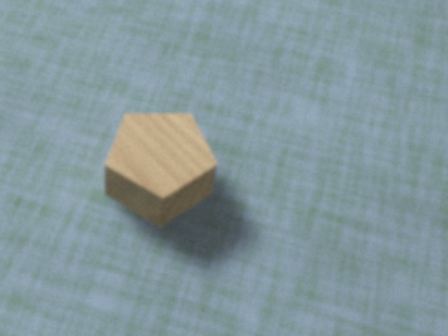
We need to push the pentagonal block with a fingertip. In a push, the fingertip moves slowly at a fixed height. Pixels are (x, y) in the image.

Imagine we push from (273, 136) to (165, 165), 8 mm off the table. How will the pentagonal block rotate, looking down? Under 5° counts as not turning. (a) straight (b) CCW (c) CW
a

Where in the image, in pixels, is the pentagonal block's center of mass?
(158, 165)

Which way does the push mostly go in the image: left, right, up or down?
left
